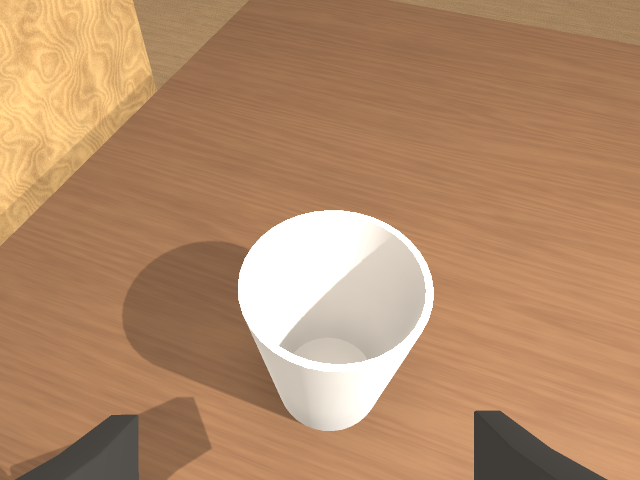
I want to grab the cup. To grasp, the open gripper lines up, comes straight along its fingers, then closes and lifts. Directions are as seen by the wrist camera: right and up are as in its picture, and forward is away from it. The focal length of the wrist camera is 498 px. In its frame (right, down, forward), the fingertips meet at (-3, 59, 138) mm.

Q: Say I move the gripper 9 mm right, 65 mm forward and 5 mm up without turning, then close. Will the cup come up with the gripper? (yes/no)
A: no

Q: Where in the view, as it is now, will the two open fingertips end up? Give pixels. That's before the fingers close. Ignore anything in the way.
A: (219, 373) and (447, 371)

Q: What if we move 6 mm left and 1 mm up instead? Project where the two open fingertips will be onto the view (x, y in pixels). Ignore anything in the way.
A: (117, 450) and (453, 446)

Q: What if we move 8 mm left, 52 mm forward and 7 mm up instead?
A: (166, 376) and (410, 374)

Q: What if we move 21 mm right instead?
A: (214, 455) and (548, 450)

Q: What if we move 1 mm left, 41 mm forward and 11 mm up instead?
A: (177, 375) and (436, 372)

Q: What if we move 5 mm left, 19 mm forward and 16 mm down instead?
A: (145, 479) and (441, 475)
